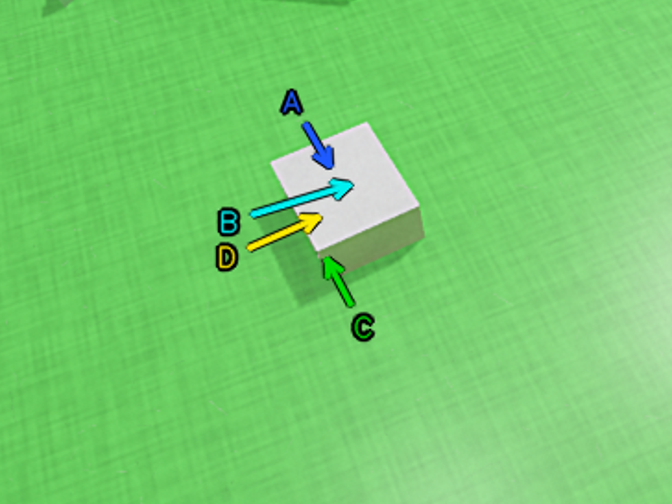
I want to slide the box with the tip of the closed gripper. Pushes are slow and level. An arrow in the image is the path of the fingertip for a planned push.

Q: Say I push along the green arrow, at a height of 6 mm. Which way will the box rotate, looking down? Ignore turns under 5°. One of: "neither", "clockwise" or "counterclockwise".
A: clockwise

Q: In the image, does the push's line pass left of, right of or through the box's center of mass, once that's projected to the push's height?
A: Left of it

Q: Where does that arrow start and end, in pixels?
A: From (350, 304) to (327, 260)
